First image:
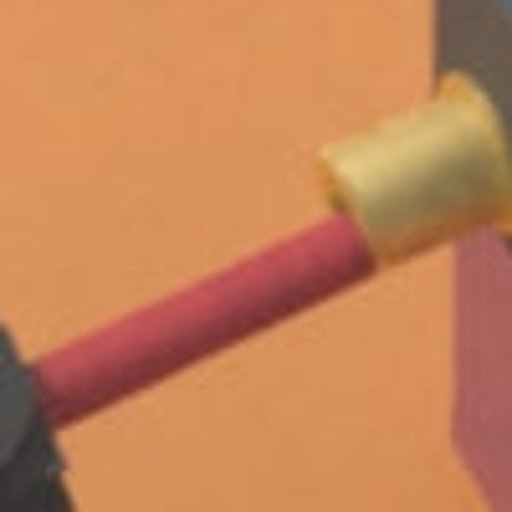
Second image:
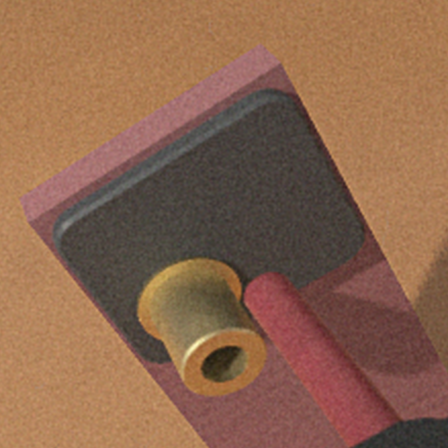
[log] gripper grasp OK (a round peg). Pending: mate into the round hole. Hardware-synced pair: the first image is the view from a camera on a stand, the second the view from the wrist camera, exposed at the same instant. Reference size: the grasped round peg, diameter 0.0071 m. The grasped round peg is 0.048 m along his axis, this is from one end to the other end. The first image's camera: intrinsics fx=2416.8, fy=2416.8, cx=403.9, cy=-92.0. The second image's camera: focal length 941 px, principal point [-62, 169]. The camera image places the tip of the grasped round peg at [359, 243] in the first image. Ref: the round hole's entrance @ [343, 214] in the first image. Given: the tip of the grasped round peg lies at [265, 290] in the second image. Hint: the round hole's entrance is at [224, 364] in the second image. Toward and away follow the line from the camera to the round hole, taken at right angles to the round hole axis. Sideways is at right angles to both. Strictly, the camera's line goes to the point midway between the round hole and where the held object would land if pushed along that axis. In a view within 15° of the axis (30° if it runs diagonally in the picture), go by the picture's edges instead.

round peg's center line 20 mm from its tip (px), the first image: [171, 335]
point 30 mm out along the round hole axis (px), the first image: [71, 331]
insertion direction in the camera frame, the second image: [-0.12, -0.50, 0.86]
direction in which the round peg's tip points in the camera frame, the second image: [-0.16, -0.48, 0.86]
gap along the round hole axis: 3.5 mm
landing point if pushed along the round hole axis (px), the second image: [256, 276]
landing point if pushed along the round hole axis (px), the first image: [391, 229]
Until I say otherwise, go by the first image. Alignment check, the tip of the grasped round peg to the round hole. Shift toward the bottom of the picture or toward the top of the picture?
up
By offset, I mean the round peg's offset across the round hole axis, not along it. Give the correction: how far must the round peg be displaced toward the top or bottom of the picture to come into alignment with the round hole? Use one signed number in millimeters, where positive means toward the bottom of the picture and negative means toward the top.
-3.3 mm
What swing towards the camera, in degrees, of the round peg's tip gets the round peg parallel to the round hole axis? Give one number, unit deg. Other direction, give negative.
1
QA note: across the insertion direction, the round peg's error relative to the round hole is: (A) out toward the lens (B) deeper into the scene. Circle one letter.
A
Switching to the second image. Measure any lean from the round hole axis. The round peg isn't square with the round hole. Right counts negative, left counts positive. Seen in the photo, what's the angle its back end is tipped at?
-2°
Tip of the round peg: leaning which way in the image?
Left
